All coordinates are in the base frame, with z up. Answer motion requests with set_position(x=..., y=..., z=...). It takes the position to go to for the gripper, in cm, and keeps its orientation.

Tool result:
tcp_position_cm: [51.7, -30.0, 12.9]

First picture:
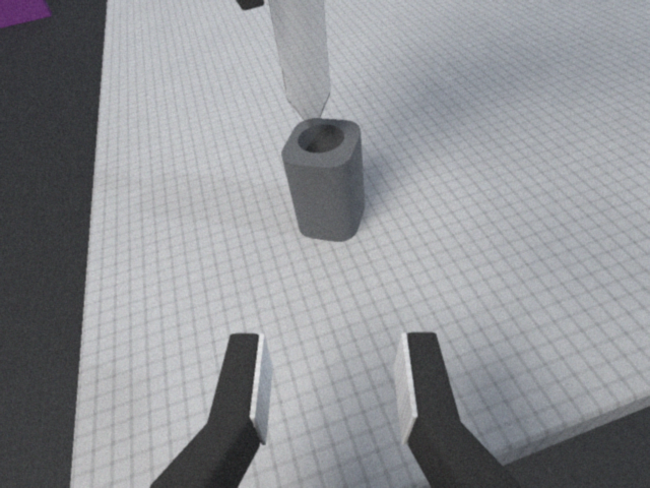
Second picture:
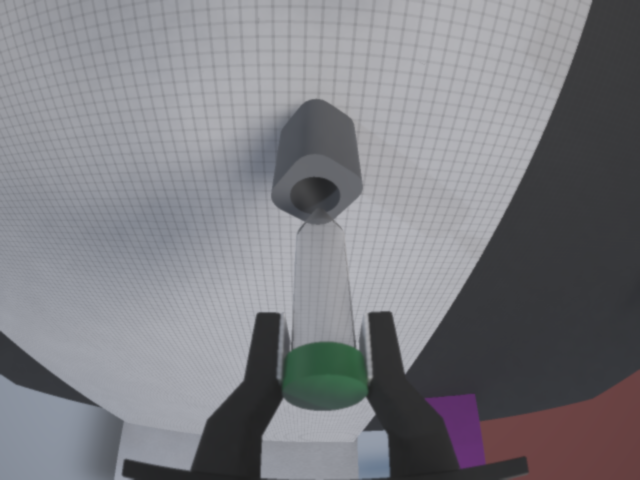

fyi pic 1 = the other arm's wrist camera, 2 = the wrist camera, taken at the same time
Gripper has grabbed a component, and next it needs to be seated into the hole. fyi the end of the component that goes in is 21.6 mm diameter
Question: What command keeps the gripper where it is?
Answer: set_position(x=51.7, y=-30.0, z=12.9)
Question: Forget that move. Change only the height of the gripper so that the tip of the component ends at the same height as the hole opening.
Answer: set_position(x=51.7, y=-30.0, z=12.2)
